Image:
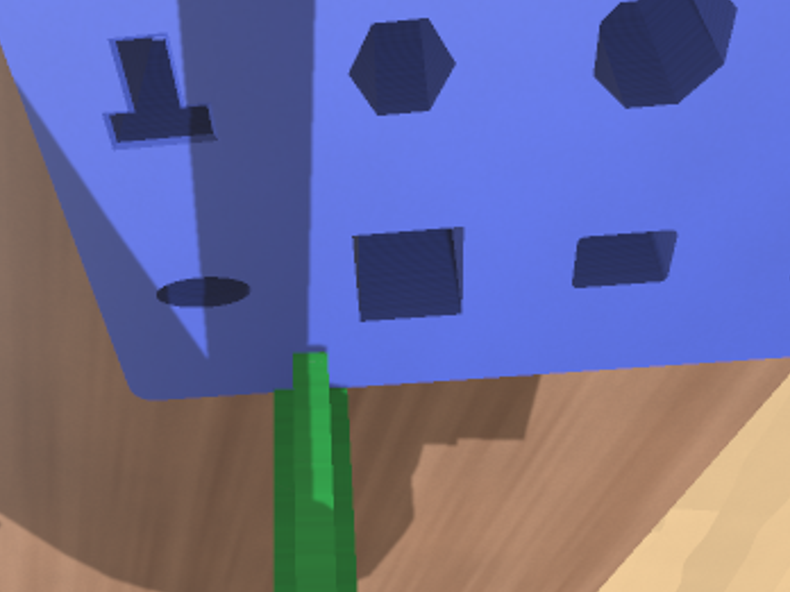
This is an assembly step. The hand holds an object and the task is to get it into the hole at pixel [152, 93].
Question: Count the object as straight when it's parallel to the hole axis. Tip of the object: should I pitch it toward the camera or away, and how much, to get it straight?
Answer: Away, 5°
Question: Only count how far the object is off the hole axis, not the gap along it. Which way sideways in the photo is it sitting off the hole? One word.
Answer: right
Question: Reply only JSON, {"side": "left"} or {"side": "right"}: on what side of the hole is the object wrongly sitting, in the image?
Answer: {"side": "right"}
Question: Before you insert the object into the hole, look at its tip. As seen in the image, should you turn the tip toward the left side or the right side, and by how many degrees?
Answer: The right side, 3 degrees
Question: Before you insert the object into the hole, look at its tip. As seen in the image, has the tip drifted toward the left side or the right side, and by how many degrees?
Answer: The left side, 3 degrees
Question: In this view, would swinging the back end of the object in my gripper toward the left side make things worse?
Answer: No
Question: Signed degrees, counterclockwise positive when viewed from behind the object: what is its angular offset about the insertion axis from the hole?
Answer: -6
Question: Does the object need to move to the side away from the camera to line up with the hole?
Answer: No
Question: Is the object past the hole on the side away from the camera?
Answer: Yes
